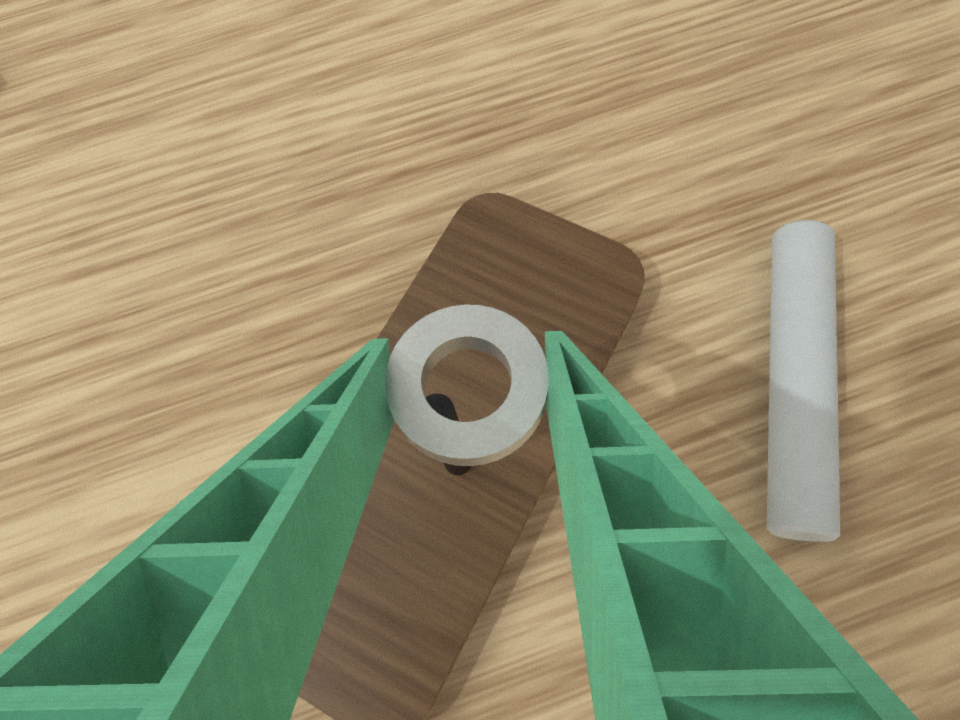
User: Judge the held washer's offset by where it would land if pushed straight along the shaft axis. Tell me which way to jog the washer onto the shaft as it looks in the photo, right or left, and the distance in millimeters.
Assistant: Left, 6.5 millimeters
